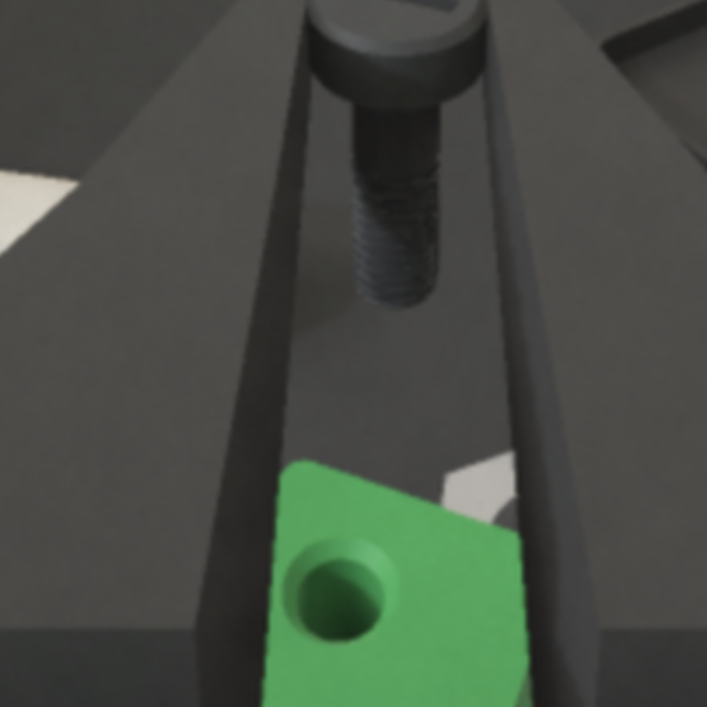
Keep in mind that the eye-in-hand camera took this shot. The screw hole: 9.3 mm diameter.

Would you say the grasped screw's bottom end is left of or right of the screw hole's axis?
right
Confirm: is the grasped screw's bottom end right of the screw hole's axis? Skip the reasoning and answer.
yes
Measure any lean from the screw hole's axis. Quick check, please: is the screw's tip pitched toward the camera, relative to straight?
No
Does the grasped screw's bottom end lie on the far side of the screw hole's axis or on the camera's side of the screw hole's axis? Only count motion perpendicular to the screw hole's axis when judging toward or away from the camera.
camera's side
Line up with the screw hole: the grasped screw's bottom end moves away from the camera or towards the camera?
away
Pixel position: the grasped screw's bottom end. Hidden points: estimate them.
[395, 279]
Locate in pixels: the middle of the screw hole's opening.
[340, 589]
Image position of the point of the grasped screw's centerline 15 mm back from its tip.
[396, 148]
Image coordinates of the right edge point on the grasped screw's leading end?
[437, 278]
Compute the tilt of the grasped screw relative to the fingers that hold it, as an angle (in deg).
87
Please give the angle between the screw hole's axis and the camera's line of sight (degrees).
37
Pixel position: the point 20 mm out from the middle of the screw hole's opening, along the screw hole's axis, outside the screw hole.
[337, 445]
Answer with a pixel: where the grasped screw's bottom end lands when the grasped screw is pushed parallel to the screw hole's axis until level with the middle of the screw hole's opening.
[394, 600]
